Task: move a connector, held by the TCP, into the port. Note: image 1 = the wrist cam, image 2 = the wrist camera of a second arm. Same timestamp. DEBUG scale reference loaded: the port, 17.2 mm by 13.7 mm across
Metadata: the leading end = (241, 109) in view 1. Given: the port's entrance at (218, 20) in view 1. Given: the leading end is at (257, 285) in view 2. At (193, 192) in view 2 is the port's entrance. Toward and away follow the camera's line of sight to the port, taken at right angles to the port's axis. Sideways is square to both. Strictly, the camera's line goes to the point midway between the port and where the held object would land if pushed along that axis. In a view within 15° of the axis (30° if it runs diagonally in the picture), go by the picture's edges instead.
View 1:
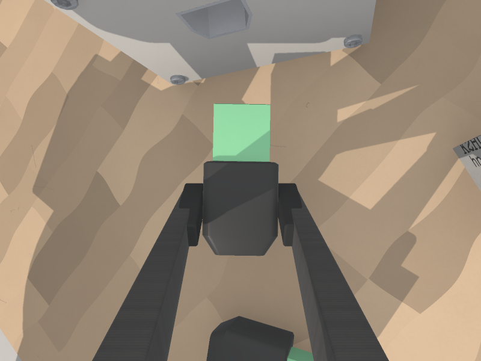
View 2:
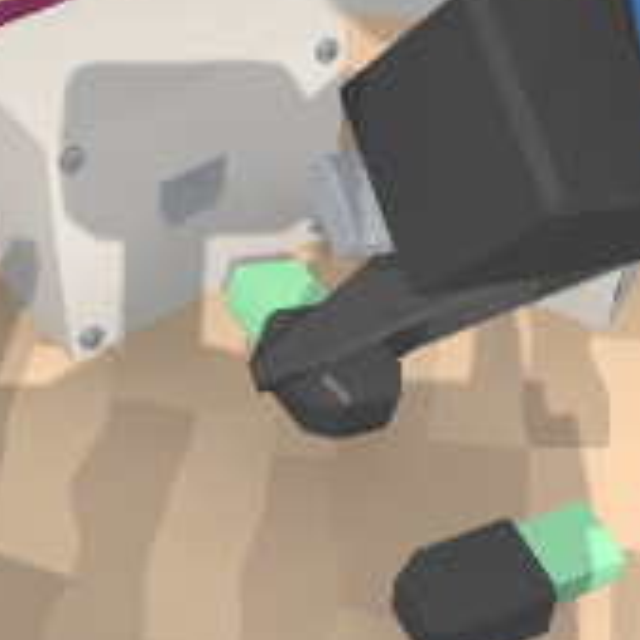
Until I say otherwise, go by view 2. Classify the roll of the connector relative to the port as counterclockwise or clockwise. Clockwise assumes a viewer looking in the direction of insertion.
Clockwise

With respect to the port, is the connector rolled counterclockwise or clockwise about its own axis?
Clockwise

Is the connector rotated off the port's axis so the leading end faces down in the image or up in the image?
Up

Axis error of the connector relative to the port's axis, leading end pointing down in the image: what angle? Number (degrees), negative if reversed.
-5

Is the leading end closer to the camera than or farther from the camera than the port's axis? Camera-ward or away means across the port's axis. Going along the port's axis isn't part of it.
Farther

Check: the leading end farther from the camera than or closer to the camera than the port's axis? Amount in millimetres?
11.0 mm farther

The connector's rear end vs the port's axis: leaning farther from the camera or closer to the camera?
Closer

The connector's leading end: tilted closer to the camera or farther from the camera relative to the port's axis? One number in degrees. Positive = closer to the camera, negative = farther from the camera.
-2
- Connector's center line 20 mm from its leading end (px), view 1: (240, 172)
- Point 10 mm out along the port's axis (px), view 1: (221, 53)
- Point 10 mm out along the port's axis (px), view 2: (218, 216)
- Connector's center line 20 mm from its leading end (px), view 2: (304, 340)
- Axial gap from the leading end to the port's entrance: 23.2 mm
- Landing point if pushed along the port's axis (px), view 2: (198, 229)
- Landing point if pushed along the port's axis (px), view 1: (236, 39)

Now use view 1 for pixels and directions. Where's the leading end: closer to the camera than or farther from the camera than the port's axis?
Farther

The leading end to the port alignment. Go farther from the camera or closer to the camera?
Closer

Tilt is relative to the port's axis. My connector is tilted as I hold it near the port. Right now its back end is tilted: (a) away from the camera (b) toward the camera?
a
